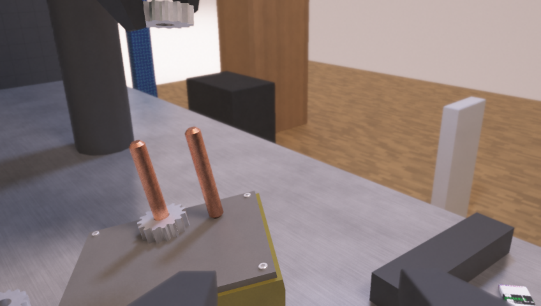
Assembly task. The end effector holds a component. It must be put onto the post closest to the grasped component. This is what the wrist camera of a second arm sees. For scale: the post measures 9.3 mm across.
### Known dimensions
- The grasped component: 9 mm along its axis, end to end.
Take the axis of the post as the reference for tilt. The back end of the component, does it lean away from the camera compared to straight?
Yes
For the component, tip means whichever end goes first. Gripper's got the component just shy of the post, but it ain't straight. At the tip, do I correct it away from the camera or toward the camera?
Away
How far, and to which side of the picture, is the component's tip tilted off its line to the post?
14° to the left
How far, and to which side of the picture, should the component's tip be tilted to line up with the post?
14° to the right
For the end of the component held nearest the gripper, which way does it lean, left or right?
right
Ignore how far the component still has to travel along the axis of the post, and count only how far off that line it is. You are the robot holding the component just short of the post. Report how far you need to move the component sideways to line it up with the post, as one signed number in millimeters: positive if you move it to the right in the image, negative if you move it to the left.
-1.8 mm
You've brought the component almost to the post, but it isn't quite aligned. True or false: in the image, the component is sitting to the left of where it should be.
False
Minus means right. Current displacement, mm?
-1.8 mm
